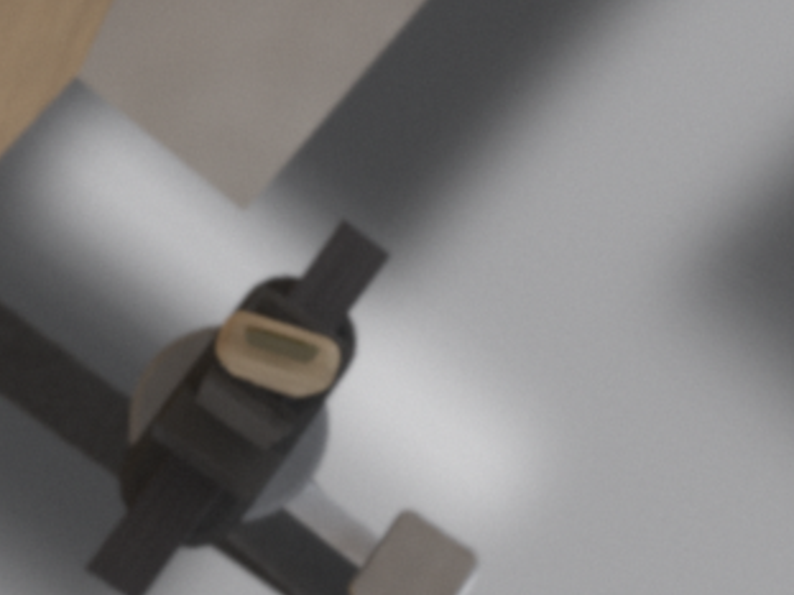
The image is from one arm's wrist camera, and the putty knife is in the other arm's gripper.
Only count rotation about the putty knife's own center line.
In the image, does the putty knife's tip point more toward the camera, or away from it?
toward
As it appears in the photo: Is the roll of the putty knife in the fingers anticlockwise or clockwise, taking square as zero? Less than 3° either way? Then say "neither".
anticlockwise
